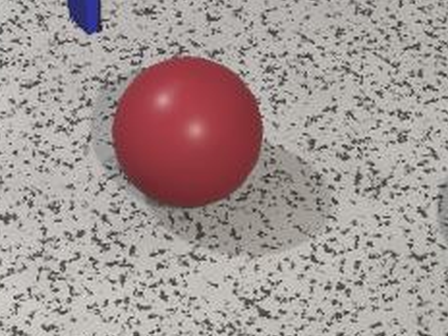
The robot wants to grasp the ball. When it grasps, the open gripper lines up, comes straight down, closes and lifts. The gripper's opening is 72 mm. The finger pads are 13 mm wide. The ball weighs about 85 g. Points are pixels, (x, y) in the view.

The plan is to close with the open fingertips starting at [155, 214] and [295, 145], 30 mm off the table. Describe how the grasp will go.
A finger catches its edge, and pushes it aside.
